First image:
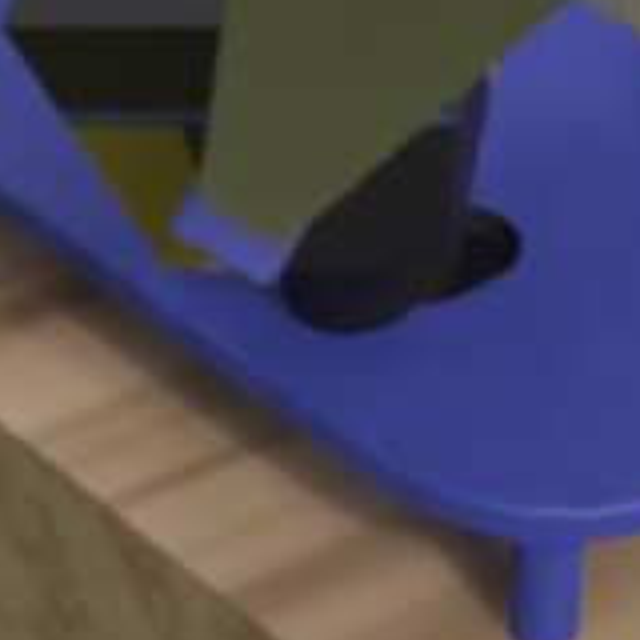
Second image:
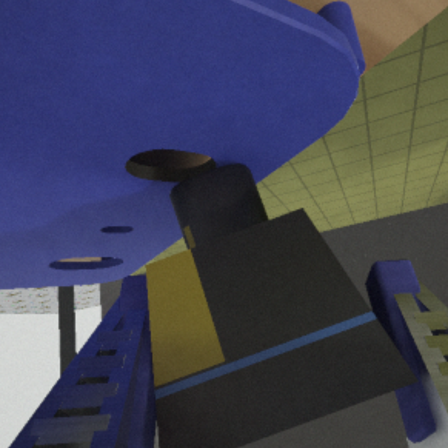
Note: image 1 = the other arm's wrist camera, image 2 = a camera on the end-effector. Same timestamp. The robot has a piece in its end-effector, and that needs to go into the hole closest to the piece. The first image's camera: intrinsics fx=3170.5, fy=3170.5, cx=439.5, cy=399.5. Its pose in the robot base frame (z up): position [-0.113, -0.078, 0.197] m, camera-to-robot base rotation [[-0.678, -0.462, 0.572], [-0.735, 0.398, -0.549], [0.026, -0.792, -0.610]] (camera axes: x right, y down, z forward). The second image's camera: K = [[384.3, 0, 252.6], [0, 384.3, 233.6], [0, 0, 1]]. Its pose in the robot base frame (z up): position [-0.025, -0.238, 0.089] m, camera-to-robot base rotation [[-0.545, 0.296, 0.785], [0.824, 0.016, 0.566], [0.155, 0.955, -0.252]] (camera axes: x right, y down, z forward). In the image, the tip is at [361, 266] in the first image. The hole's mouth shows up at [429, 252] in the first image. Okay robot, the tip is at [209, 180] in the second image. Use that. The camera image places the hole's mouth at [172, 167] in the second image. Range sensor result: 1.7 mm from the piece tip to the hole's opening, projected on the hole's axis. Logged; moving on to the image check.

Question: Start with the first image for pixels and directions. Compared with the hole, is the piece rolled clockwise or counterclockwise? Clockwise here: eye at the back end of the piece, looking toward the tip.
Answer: Counterclockwise
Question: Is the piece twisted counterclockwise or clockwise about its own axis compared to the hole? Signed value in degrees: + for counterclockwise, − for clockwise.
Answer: 38
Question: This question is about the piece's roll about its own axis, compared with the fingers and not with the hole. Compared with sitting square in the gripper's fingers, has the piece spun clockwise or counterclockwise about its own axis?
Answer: Counterclockwise
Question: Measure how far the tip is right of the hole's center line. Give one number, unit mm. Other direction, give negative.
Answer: -5.1
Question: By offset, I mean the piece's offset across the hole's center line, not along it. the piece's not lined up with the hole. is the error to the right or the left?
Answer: to the left
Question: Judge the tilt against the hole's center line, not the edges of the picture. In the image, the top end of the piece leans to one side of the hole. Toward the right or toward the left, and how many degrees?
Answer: Toward the left, 9°
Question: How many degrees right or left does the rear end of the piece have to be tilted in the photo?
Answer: 9° right.
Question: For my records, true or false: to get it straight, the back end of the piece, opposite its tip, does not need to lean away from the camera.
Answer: False
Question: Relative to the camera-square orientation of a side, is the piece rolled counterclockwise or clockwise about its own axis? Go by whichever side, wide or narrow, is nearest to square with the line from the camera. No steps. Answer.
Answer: Clockwise
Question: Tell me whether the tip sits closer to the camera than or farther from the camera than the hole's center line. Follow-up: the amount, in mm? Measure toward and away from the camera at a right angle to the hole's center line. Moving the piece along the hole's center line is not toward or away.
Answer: 4.4 mm closer
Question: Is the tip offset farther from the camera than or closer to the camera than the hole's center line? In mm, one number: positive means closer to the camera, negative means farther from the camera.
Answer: 4.4
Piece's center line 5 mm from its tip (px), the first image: [351, 218]
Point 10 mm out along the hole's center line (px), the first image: [433, 140]
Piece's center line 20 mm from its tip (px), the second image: [247, 289]
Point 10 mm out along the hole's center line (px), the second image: [178, 224]
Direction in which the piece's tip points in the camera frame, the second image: [-0.34, -0.93, 0.13]
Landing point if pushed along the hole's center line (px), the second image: [207, 172]
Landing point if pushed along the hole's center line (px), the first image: [361, 285]
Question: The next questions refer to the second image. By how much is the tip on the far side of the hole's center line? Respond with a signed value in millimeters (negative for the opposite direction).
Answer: 3.3
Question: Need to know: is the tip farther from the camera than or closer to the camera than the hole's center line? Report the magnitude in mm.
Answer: 3.3 mm farther
